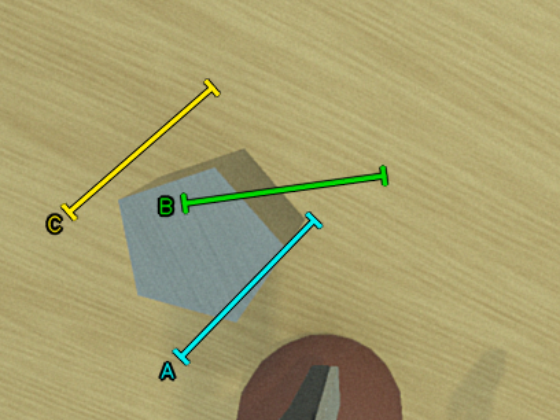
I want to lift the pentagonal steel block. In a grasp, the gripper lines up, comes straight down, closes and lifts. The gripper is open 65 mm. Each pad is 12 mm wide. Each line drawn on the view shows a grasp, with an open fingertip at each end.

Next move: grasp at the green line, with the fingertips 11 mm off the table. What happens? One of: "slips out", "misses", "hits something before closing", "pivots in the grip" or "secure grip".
hits something before closing
